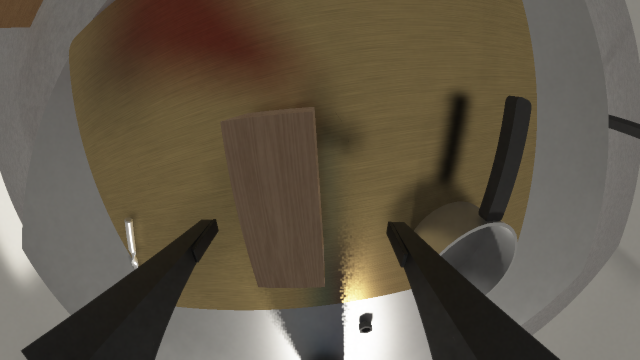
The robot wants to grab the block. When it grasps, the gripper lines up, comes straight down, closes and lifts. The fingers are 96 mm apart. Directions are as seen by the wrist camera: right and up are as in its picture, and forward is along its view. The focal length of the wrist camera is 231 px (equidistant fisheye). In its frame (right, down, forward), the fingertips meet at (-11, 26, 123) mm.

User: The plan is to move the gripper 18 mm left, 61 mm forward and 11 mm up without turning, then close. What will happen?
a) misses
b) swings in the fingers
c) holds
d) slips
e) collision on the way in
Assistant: c
